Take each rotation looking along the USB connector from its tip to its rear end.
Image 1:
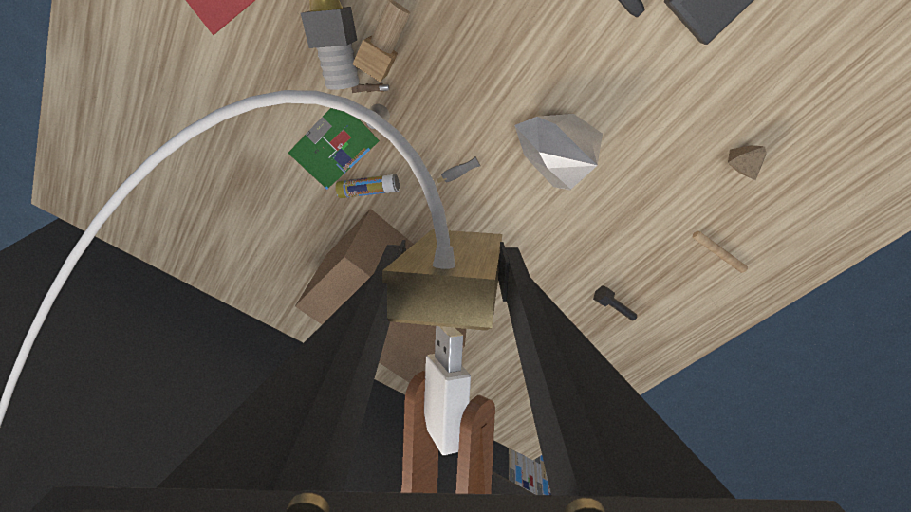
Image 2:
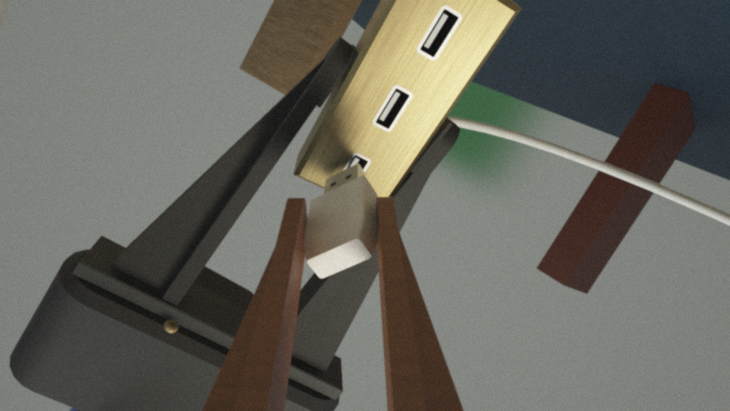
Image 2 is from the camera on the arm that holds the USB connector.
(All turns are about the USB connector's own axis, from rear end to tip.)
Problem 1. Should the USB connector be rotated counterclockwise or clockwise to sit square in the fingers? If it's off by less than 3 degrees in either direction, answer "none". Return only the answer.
Counterclockwise
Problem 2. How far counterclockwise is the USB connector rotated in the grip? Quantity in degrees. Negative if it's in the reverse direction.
-29
